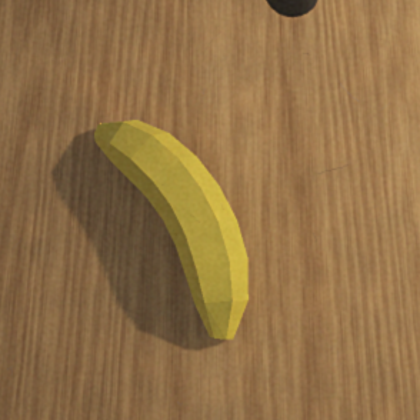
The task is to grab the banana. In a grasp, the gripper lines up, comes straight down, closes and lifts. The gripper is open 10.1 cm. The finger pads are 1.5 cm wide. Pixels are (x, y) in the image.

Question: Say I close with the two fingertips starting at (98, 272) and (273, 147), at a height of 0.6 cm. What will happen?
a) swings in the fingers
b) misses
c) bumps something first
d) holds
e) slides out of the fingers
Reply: d
